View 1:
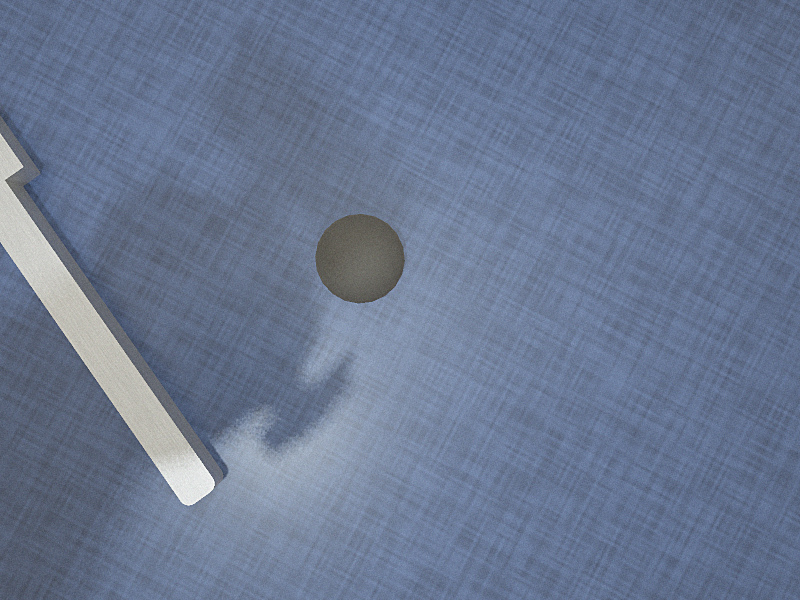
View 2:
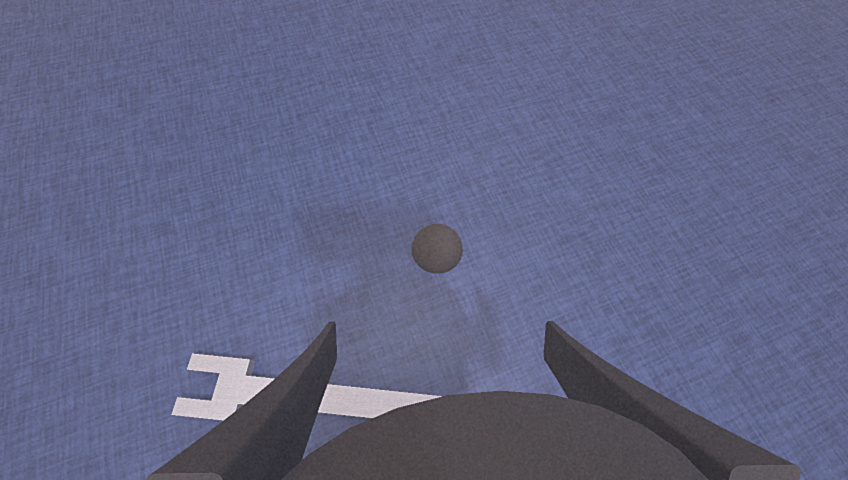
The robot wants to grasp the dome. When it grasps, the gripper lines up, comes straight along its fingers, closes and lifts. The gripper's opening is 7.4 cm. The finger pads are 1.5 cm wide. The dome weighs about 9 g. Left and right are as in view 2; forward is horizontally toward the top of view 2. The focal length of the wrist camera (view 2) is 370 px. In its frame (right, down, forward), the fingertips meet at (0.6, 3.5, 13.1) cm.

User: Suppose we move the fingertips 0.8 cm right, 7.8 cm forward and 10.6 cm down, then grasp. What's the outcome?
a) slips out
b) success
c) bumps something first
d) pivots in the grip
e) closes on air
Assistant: a

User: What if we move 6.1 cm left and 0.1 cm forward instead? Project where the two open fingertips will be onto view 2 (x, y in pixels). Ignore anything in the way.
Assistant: (161, 335) and (373, 334)

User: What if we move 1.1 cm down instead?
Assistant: (341, 344) and (535, 343)

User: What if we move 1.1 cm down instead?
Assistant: (341, 344) and (535, 343)

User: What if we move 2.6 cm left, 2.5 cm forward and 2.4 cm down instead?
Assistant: (292, 290) and (461, 290)
